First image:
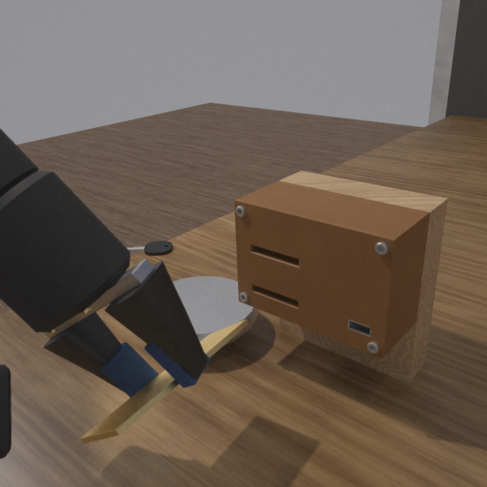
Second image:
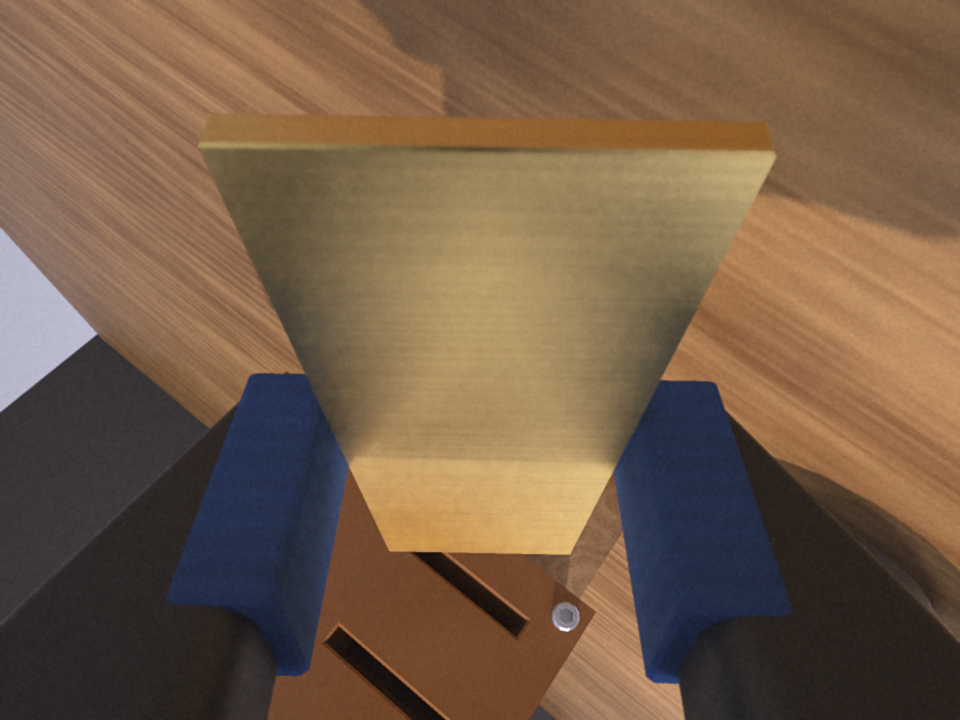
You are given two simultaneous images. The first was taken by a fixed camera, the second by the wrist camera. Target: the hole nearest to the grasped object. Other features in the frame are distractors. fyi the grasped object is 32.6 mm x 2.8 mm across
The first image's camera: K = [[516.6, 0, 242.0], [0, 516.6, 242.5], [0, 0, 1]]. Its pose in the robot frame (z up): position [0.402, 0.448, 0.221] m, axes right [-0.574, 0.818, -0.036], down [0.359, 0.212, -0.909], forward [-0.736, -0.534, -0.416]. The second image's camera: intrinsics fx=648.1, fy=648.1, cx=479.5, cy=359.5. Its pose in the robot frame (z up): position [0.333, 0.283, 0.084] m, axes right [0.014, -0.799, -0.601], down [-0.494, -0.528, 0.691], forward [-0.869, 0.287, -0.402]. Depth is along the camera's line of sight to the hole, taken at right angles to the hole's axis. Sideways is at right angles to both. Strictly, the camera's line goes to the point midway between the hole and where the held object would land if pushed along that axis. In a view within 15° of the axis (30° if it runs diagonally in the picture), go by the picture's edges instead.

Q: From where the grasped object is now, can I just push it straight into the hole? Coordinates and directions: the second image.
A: No. Swing the grasped object's rear end 4° right and 3° down in the image, pivoting on its tip. Twist it 36° clockwise, as seen from its rear end. Then push it straight in.
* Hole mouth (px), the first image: (274, 296)
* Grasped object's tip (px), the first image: (228, 328)
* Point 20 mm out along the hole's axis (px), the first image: (254, 310)
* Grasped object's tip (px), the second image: (479, 545)
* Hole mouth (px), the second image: (464, 582)
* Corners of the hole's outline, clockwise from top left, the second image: (415, 530), (527, 620), (516, 637), (403, 544)
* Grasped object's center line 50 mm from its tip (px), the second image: (481, 435)
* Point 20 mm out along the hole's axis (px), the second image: (469, 568)
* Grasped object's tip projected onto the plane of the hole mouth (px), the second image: (466, 579)
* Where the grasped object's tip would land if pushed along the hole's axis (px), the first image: (274, 297)
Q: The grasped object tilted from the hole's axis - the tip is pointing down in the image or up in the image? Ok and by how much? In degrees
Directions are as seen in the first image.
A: Up, 4°
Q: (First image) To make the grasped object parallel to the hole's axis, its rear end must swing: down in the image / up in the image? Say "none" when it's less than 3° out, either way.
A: Up
